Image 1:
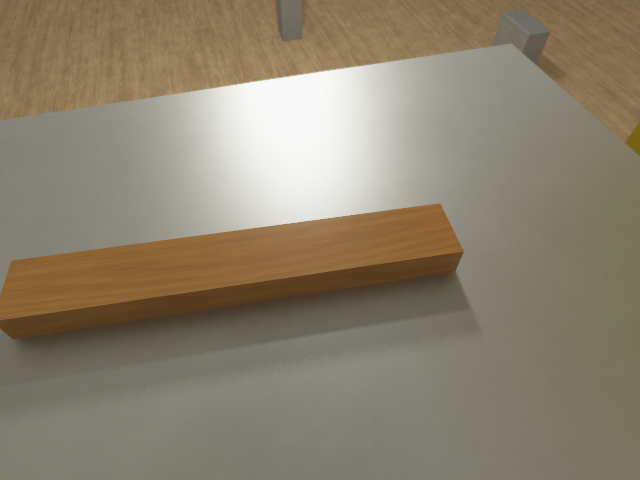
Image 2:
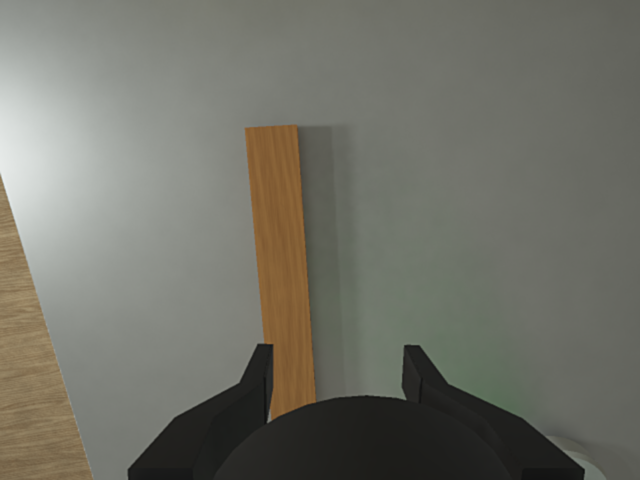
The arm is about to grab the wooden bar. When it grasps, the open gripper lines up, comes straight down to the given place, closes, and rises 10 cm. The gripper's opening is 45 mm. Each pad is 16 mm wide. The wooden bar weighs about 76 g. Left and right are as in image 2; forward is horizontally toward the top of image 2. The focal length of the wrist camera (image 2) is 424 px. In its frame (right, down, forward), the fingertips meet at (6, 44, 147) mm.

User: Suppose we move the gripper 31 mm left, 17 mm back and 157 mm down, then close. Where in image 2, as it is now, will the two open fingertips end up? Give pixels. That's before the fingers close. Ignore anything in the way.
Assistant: (250, 282) and (312, 283)

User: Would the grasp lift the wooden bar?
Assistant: Yes

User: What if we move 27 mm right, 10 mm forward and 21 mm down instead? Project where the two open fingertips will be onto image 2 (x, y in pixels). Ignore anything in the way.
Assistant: (346, 316) and (460, 317)

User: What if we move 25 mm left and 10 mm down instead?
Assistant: (206, 353) and (328, 354)

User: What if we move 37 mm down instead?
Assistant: (281, 323) and (384, 324)

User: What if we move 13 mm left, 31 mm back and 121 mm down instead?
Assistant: (271, 319) and (341, 320)
